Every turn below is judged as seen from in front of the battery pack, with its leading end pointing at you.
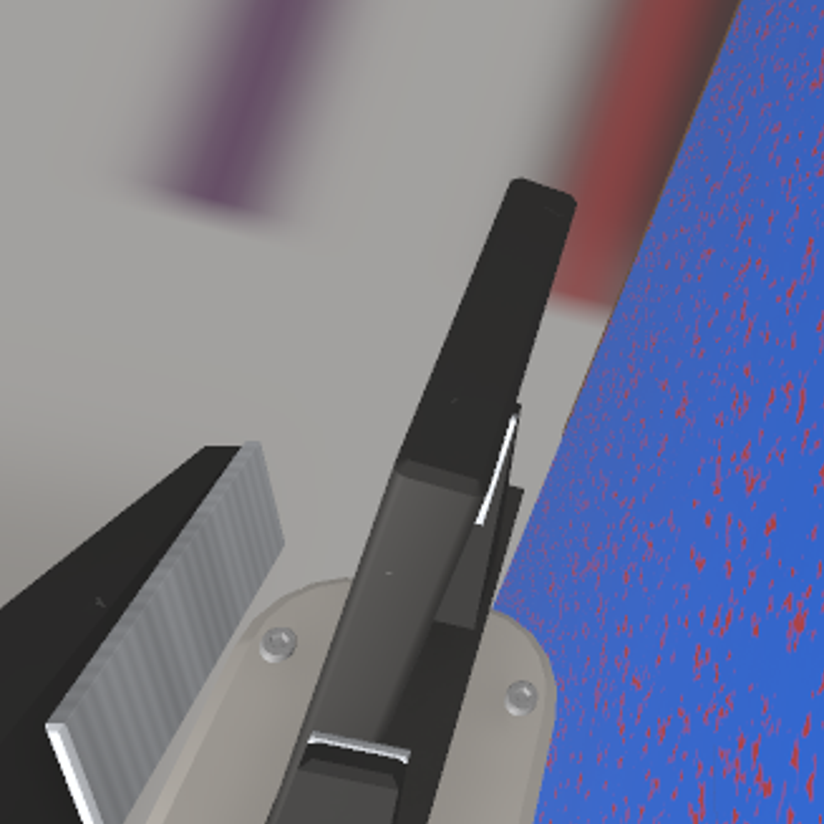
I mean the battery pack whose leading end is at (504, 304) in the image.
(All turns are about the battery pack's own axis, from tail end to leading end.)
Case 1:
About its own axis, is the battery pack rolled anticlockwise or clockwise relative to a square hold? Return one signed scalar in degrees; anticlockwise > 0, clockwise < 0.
1
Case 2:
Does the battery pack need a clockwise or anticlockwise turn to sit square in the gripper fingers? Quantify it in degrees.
1° clockwise
